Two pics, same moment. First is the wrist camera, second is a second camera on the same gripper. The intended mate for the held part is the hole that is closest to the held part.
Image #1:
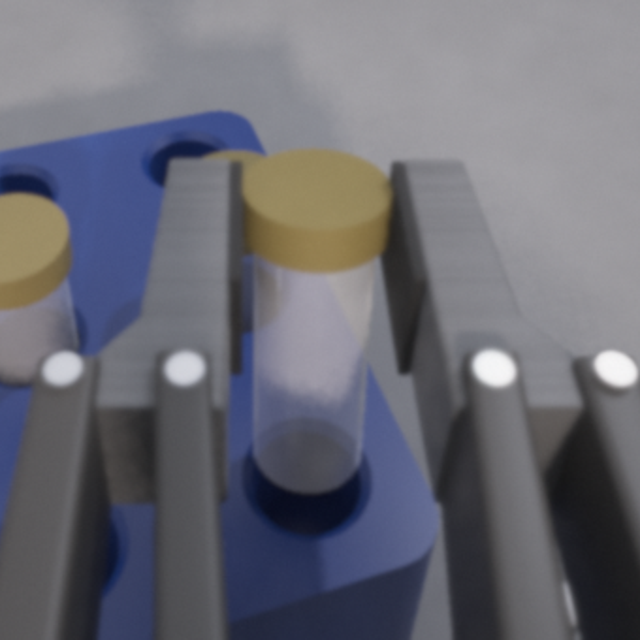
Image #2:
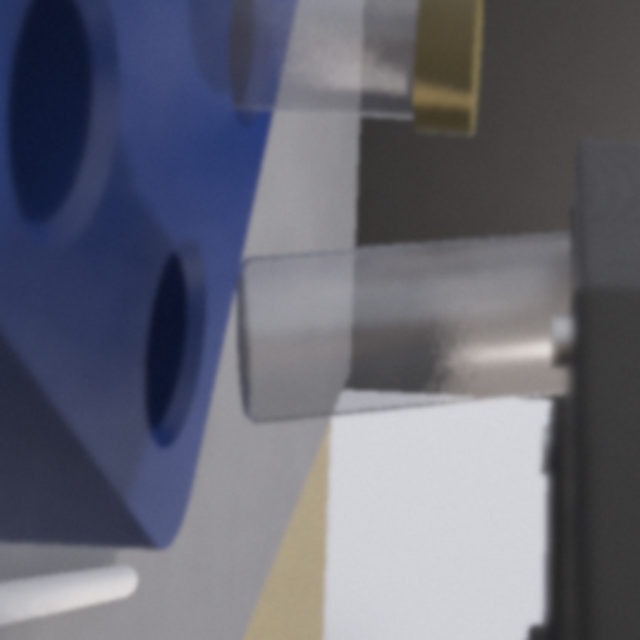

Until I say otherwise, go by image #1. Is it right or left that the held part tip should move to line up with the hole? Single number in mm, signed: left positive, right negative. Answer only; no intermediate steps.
-0.3

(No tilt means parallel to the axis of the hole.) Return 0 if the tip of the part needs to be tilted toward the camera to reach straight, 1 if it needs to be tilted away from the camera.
1

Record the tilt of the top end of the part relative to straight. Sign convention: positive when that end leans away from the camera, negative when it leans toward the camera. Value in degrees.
11°

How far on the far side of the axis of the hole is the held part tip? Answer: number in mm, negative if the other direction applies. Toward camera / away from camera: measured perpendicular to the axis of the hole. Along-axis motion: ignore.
0.3

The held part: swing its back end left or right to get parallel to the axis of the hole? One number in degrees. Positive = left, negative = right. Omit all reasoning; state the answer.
-1
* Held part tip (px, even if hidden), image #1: (306, 451)
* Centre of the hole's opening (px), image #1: (306, 475)
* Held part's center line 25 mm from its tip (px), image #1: (310, 350)
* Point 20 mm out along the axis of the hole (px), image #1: (310, 416)
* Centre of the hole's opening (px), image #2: (178, 340)
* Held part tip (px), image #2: (243, 340)
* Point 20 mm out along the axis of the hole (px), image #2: (342, 349)
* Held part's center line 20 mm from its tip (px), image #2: (407, 325)
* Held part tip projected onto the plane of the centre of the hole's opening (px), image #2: (178, 337)
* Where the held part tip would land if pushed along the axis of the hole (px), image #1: (305, 473)
